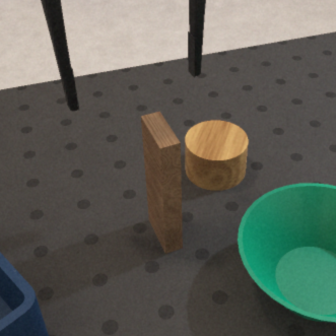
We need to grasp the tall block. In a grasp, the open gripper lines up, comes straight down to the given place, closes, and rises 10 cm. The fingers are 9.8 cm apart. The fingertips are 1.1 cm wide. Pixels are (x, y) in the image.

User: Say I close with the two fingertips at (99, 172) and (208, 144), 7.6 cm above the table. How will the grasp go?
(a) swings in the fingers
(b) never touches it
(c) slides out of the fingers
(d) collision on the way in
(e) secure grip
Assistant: e
